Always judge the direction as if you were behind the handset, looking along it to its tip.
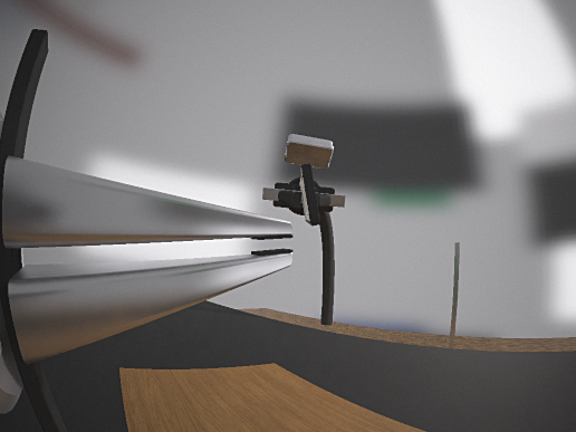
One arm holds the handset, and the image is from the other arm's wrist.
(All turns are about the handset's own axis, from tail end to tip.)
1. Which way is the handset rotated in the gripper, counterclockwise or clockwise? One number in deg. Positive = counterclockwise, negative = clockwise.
-14.8
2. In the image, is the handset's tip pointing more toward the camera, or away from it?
toward
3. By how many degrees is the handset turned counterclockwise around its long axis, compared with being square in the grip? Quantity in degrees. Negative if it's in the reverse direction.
-14.8
